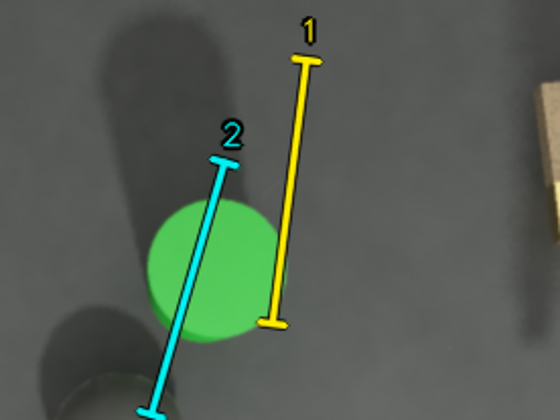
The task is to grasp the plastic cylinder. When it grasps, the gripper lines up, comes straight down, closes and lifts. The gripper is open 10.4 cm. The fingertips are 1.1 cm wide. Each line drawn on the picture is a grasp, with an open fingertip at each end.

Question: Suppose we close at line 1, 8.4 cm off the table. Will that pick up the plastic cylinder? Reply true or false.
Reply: false
